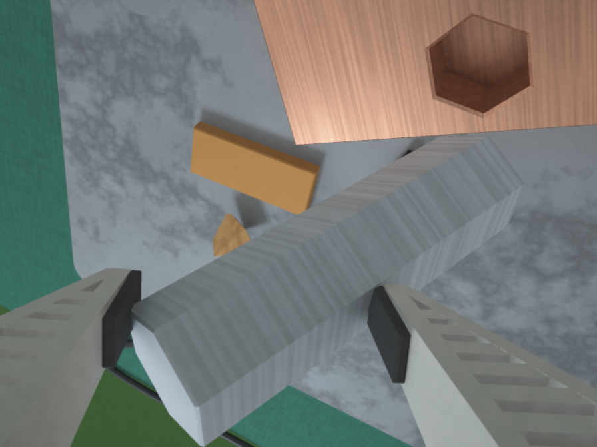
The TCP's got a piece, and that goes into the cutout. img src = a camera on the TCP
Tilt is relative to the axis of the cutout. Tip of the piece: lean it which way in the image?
Left
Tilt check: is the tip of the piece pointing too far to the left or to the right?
right
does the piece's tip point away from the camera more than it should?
no
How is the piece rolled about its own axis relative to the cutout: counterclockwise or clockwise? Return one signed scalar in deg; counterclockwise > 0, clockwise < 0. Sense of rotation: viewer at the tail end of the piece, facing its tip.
-21
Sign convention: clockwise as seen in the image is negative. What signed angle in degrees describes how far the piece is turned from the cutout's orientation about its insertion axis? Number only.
-21
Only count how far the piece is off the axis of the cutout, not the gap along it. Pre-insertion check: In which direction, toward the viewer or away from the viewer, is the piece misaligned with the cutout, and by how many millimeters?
Away from the viewer, 9 mm
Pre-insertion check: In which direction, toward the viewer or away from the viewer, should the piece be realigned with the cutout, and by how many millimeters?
Toward the viewer, 9 mm
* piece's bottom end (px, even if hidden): (474, 179)
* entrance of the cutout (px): (478, 68)
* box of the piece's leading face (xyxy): [434, 136, 521, 222]
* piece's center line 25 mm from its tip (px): (407, 221)
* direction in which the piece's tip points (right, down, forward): [0.79, -0.40, 0.46]
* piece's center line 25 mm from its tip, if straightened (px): (460, 241)
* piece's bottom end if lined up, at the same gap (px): (455, 142)
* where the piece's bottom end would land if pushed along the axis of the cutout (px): (493, 98)
